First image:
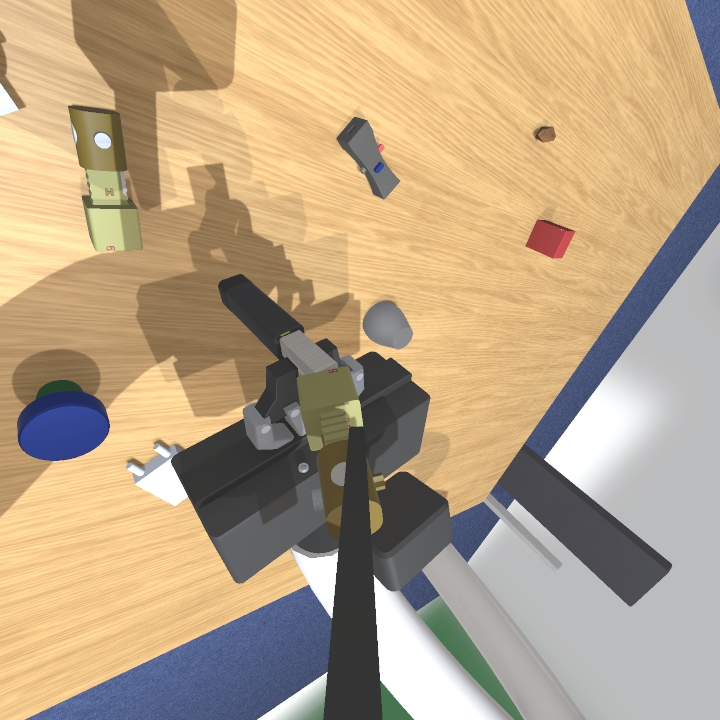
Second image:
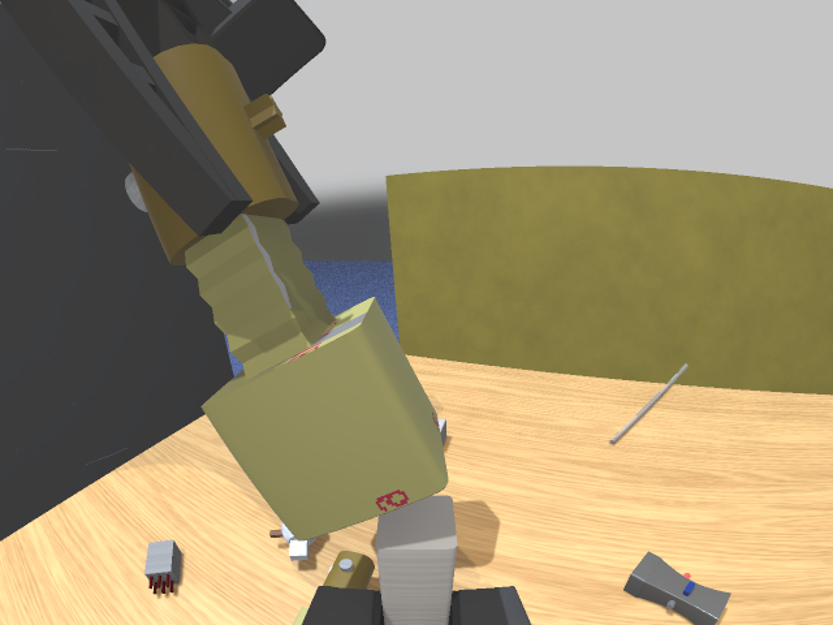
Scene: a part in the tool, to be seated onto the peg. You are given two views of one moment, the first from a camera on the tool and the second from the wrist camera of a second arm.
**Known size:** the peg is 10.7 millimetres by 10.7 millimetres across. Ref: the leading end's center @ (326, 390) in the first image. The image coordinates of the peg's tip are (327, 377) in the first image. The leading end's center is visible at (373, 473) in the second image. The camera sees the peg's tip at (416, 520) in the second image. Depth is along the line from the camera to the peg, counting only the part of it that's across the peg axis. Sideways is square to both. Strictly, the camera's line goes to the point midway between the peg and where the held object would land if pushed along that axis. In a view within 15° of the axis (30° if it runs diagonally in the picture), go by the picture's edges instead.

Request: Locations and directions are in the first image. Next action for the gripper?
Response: Tilt the part's tail end 21 degrees up in the image and 18 degrees away from the camera, pivoting on its leading end. Roll it 3 degrees clockwise, as seen from its tail end. Shift the part 4.2 mm up in the image and 4.1 mm away from the camera. Then slide it straight on.
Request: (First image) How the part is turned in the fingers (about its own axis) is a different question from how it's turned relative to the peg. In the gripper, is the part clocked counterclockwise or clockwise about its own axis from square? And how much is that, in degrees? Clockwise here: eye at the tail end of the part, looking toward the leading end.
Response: counterclockwise, 6 degrees
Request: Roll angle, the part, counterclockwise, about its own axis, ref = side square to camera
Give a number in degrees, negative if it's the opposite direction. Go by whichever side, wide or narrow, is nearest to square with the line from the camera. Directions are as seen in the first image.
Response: -1
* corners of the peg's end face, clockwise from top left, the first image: (315, 373), (337, 362), (338, 380), (317, 392)
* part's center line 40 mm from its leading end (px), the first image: (344, 472)
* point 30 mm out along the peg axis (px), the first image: (375, 421)
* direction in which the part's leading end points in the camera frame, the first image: [-0.21, -0.57, 0.79]
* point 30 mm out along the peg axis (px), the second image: (416, 314)
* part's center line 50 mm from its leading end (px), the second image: (191, 130)
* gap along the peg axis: 7.4 mm
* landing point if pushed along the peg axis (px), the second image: (376, 512)
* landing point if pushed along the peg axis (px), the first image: (315, 380)
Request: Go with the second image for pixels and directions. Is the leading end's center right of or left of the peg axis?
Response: left
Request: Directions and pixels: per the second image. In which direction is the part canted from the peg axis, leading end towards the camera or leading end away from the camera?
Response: towards
